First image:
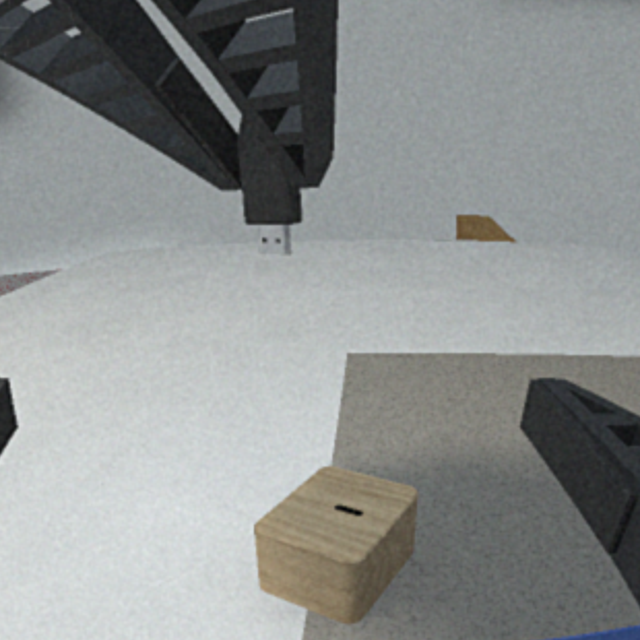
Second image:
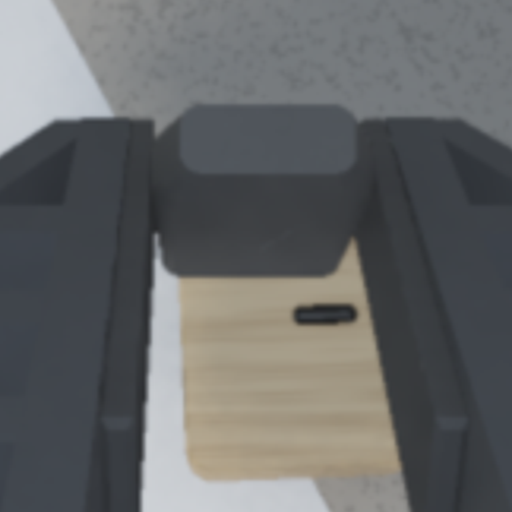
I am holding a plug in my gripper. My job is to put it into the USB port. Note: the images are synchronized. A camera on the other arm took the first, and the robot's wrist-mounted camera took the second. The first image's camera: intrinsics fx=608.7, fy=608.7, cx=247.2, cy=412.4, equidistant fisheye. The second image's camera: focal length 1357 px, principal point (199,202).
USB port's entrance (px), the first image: (348,510)
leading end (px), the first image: (275,254)
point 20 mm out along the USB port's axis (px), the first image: (348,442)
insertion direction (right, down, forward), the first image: [0.08, 0.91, 0.40]
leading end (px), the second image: (246,263)
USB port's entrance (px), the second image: (325,314)
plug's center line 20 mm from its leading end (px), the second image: (258,197)
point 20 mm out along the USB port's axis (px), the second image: (340,283)
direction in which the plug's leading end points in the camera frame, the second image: [0.00, 0.26, 0.97]
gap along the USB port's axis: 67.4 mm
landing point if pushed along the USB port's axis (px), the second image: (227,376)
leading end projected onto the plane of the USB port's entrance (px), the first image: (292,511)

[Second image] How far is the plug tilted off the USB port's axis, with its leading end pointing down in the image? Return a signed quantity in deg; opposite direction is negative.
0

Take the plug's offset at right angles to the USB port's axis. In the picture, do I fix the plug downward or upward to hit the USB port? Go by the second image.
Fix it upward in the picture.

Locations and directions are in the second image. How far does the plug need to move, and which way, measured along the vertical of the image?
8.0 mm toward the top

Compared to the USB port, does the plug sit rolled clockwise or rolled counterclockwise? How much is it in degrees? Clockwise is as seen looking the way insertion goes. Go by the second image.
2° clockwise

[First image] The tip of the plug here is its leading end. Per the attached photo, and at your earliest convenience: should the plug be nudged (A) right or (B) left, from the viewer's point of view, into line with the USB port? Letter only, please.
A

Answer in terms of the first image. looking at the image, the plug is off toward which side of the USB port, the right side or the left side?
the left side
